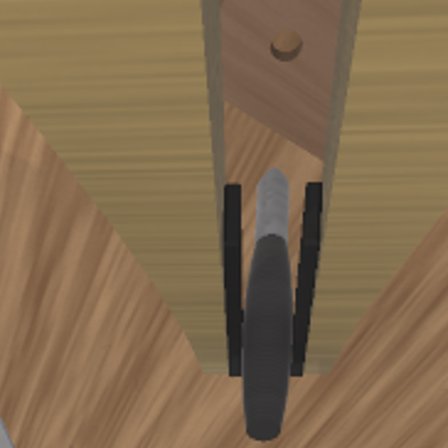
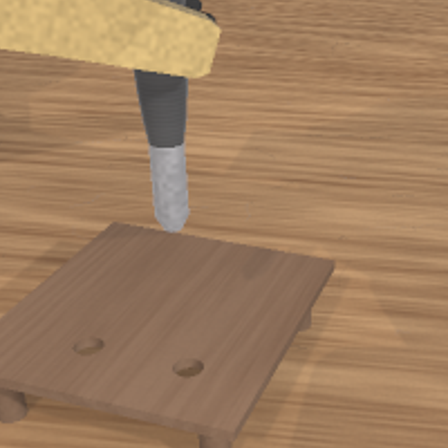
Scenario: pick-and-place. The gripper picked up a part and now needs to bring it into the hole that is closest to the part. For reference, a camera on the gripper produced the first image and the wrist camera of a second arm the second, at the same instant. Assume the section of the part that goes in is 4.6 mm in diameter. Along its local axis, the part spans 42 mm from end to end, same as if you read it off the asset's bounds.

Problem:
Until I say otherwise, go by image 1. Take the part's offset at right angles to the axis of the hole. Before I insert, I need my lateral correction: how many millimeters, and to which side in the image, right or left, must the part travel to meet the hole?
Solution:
1.1 mm, right
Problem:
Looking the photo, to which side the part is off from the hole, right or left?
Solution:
Left
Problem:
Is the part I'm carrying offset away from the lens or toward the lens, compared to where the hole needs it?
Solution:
It's offset toward the lens.
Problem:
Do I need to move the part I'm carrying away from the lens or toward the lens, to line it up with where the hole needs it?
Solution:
I need to move it away from the lens.
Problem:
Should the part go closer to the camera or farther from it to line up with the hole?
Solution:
Farther
